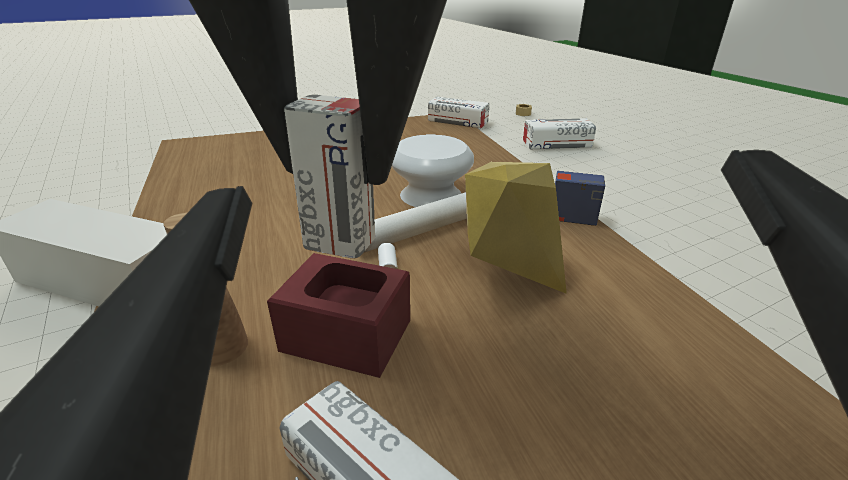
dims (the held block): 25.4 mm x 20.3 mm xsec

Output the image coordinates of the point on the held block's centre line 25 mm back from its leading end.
(335, 187)
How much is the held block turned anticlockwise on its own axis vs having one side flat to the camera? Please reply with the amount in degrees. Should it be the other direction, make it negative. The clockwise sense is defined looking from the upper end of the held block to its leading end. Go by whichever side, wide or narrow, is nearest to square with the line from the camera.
-29
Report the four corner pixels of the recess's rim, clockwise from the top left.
(328, 260), (391, 273), (367, 309), (298, 293)
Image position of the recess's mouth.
(346, 283)
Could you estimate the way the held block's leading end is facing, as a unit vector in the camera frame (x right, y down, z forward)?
[-0.02, 0.85, 0.52]
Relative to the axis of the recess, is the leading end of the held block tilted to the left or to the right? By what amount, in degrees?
Left, 1 degree
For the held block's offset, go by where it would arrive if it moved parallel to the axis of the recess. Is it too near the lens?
No
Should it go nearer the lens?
Yes
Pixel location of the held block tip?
(340, 242)
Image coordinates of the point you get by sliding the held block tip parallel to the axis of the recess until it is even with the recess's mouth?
(343, 276)
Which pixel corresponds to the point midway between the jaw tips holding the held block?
(335, 177)
